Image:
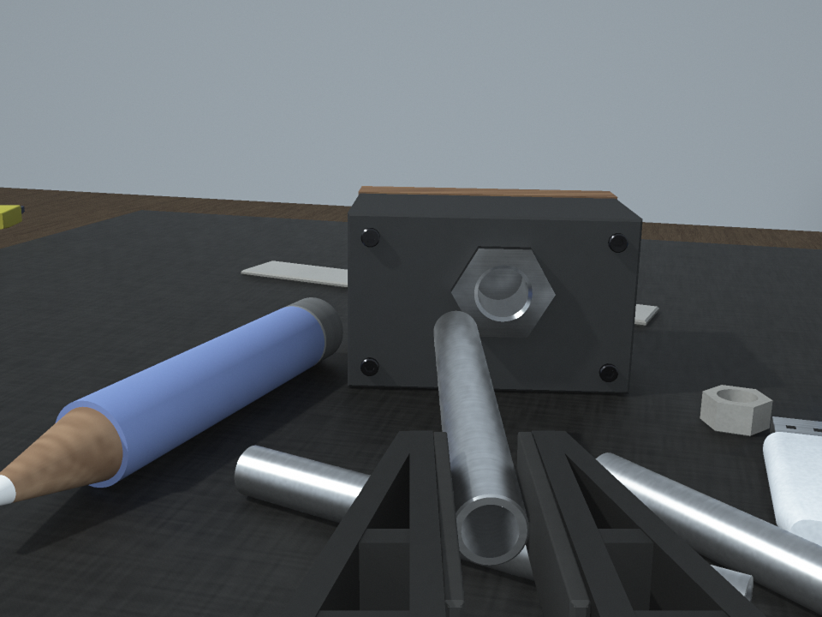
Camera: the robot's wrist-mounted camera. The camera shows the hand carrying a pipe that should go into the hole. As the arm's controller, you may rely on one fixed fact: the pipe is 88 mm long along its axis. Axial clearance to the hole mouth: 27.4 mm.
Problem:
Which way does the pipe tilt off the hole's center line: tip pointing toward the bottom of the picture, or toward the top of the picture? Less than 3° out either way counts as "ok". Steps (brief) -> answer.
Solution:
Tip at (455, 332)
50 mm back along its center line: (470, 417)
If it were straight, that would be at (460, 420)
The difference has a component of 3.1 px toward the top of the picture
At about 6.07 px/mm, that's 3.1 / 6.07 = 0.5 mm
Its rear end leans asin(0.5 / 50) = 1° that way, so its tip points toward the bottom of the picture
Answer: ok

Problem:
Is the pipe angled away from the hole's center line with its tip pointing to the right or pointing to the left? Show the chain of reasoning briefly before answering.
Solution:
Tip at (455, 332)
50 mm back along its center line: (470, 417)
If it were straight, that would be at (460, 420)
The difference has a component of 9.8 px to the right
At about 6.47 px/mm, that's 9.8 / 6.47 = 1.5 mm
Its rear end leans asin(1.5 / 50) = 2° that way, so its tip points to the left
Answer: left

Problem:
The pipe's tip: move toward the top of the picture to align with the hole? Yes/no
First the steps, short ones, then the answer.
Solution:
Tip at (455, 332), hole at (503, 293)
Gap along the axis ≈ 27.4 mm
Pushed straight in, it lands at (453, 300)
Its miss has a component of 7.1 px toward the bottom of the picture
Scale that way ≈ 4.16 px/mm
Offset = 7.1 / 4.16 = 1.7 mm
Answer: yes
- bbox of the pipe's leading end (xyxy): [433, 311, 477, 353]
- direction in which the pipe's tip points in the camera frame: [0.00, -0.24, 0.97]
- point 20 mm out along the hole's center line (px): (509, 315)
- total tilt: 2°
